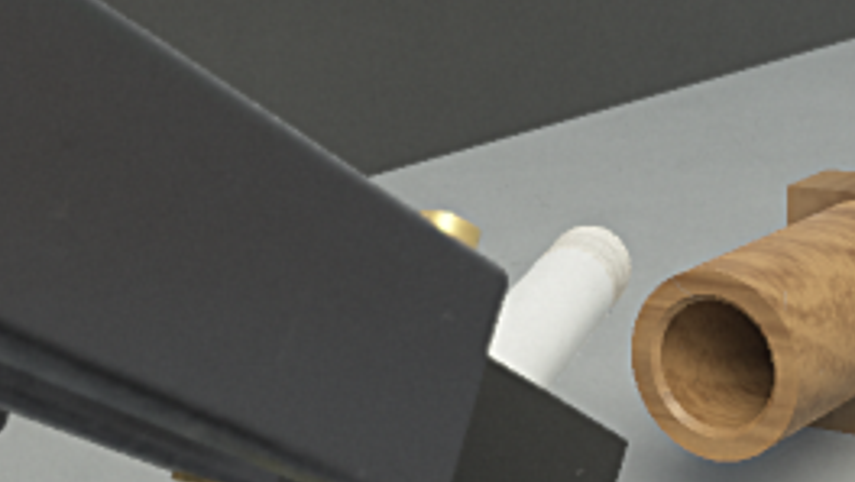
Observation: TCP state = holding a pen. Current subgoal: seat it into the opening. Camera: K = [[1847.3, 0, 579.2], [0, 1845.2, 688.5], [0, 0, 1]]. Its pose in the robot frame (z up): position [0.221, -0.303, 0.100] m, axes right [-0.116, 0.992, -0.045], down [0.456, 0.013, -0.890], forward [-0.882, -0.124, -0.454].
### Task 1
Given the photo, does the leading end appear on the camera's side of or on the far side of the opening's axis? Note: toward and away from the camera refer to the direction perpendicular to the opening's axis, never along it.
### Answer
Far side
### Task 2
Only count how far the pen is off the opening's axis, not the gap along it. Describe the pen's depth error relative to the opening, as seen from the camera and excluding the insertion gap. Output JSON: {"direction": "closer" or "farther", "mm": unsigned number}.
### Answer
{"direction": "farther", "mm": 3.4}
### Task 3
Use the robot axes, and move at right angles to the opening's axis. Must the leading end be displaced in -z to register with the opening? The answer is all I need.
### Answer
Yes
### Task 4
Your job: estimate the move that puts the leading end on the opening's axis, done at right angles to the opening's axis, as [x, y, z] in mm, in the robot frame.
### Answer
[5.5, 10.2, -15.2]
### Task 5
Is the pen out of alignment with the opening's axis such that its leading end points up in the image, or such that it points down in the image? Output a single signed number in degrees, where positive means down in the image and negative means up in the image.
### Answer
-10.4
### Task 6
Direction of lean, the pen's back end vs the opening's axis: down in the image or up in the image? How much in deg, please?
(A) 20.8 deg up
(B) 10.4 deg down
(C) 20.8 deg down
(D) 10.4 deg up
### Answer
B
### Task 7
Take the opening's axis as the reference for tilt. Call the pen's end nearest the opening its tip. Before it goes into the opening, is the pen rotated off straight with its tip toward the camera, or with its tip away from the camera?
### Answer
It's rotated with its tip away from the camera.
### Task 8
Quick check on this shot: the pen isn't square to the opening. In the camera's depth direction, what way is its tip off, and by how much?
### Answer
Away from the camera, 19.5°
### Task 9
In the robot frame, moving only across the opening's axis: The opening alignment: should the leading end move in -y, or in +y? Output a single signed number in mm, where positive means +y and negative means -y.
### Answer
10.2
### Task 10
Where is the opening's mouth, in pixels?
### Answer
(712, 367)
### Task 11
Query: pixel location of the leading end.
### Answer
(591, 265)
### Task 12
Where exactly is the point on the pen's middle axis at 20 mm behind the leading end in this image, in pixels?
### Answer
(555, 309)
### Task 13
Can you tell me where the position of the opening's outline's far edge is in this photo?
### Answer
(663, 388)
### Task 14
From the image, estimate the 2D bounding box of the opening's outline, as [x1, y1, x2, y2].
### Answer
[657, 301, 769, 431]
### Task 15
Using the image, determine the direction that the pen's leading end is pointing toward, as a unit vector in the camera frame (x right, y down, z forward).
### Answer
[0.23, -0.46, 0.86]
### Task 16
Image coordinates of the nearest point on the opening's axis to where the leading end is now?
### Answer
(668, 390)
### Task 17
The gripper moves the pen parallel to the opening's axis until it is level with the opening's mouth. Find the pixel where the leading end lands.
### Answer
(638, 246)
